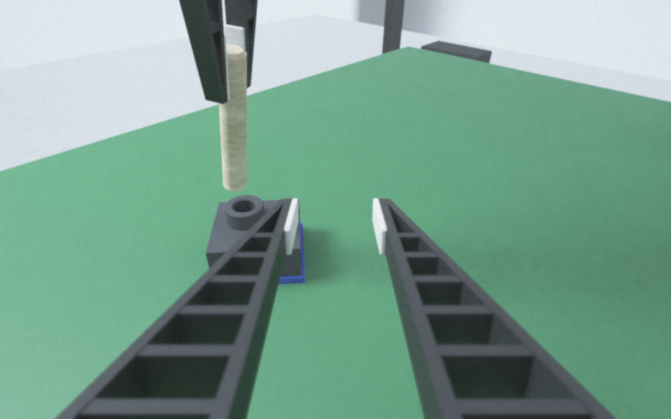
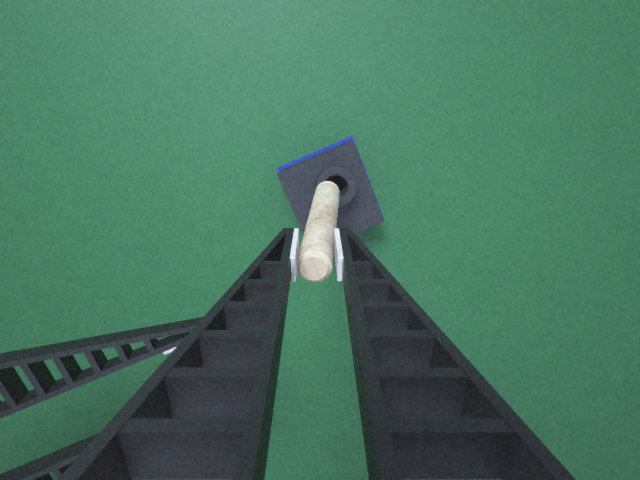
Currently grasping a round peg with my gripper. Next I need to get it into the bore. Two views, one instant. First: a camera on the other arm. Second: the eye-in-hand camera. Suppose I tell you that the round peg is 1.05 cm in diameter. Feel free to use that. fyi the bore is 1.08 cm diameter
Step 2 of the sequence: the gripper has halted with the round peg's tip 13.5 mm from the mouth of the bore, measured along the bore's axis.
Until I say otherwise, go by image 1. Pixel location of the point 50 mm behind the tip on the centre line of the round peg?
(232, 86)
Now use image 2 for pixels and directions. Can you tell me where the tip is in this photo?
(327, 191)
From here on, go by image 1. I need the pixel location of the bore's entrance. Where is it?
(244, 205)
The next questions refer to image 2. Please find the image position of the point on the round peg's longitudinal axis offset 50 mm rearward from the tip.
(317, 245)
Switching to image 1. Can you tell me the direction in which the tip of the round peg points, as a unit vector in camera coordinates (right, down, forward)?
[-0.15, 0.71, 0.68]
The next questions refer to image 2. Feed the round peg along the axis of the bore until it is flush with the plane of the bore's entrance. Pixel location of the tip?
(326, 186)
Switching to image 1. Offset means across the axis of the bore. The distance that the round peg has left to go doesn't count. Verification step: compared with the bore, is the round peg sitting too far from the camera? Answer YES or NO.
NO
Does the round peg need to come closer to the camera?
No.
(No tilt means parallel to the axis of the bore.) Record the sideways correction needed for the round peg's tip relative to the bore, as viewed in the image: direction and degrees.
Right, 6°
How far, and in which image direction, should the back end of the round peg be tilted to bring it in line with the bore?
6° to the left
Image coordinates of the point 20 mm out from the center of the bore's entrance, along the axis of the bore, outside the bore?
(238, 169)
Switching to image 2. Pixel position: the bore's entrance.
(336, 187)
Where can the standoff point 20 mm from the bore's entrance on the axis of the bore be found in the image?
(338, 194)
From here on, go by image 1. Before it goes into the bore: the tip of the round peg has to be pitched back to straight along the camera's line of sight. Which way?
Toward the lens
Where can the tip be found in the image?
(235, 186)
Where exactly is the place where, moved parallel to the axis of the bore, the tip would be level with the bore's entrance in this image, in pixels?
(239, 209)
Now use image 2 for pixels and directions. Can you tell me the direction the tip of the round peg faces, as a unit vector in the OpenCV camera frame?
[0.09, -0.45, 0.89]
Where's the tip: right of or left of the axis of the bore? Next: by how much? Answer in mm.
left, 4 mm
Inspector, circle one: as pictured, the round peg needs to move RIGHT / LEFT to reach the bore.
Right
